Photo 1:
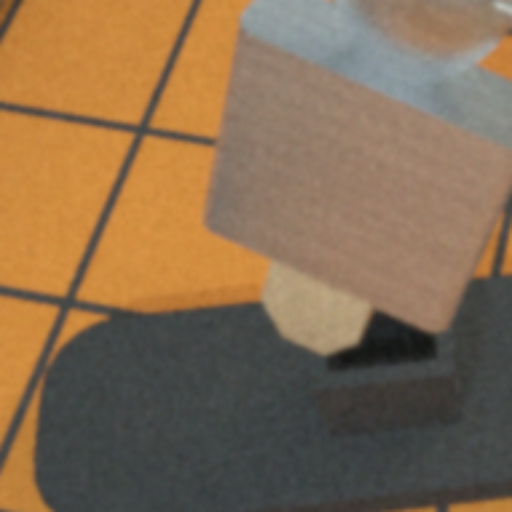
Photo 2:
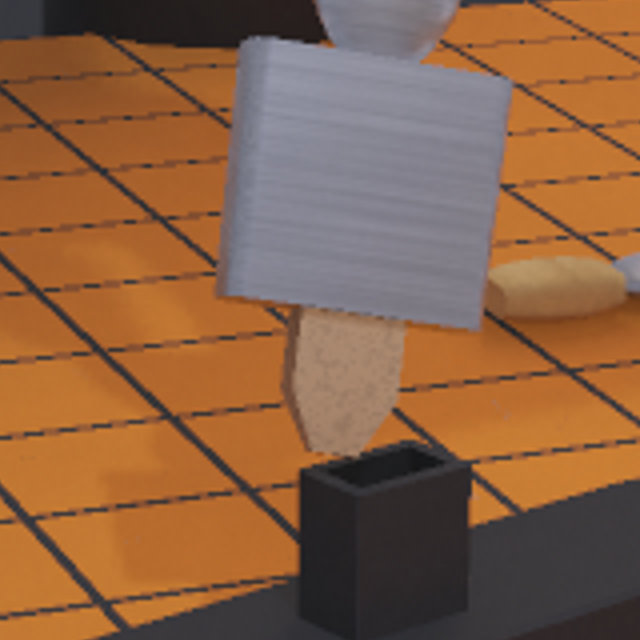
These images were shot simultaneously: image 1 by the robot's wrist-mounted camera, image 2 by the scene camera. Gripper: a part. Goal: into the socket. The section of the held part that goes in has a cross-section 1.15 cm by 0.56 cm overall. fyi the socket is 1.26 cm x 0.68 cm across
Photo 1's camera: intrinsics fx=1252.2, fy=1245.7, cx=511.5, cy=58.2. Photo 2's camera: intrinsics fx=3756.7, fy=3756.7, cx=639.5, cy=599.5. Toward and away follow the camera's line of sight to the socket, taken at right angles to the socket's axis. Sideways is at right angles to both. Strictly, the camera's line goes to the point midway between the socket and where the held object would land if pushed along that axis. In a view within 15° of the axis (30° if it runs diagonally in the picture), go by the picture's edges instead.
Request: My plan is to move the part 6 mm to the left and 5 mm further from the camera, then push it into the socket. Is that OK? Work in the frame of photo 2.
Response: Not yet. That move goes the wrong way. Tilt the part's tail end 6° to the left and 23° nearer to the camera, pivoting on its leading end. Roll it 26° anticlockwise, as seen from its tail end. Shift the part 6 mm to the right and 5 mm further from the camera. Then slide it straight in.
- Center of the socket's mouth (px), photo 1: [380, 338]
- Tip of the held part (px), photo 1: [307, 337]
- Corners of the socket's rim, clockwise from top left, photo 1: [324, 317], [433, 305], [437, 360], [326, 372]
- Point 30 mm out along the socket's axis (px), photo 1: [351, 218]
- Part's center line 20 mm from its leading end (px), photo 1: [345, 221]
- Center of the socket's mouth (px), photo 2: [385, 466]
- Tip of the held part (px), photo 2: [331, 454]
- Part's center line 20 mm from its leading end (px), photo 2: [353, 268]
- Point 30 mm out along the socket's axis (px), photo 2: [389, 199]
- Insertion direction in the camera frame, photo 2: [-0.04, 0.92, 0.38]
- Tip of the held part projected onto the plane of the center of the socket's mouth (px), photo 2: [331, 483]
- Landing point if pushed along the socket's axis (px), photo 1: [312, 348]
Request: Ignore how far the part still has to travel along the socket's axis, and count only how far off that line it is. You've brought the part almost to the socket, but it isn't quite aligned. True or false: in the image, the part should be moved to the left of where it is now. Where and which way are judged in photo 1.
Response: False
